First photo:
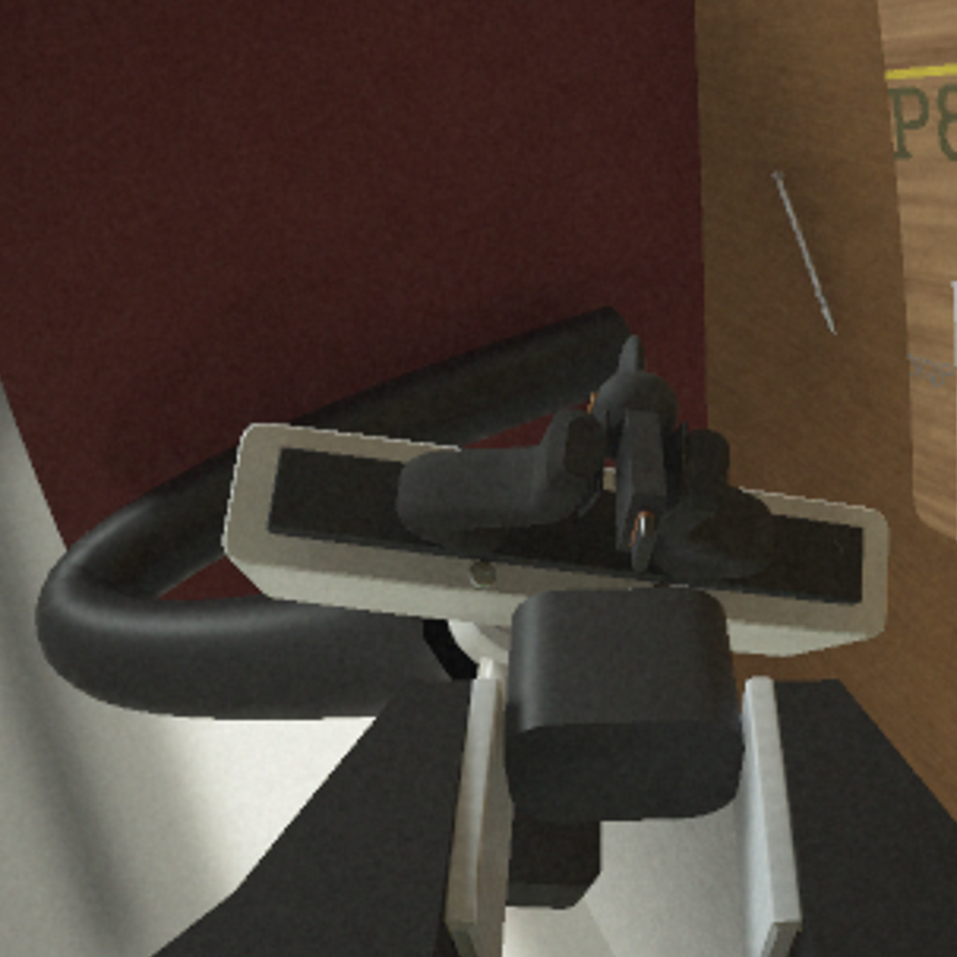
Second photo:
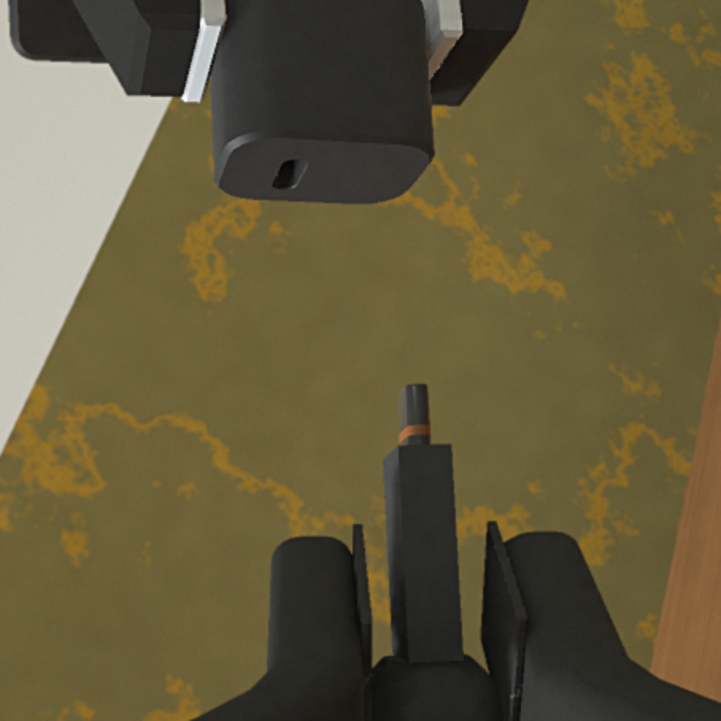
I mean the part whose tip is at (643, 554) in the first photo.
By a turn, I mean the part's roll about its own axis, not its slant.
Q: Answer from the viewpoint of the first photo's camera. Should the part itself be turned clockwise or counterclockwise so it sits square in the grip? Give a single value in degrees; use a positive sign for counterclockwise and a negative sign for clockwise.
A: -3
